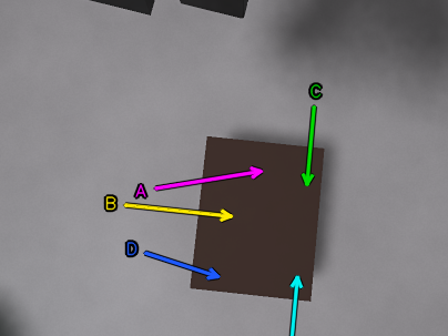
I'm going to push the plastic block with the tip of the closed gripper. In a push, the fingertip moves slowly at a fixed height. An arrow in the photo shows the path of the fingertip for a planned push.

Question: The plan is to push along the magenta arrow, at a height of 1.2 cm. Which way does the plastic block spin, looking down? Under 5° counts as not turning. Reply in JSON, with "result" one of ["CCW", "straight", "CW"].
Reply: {"result": "CW"}
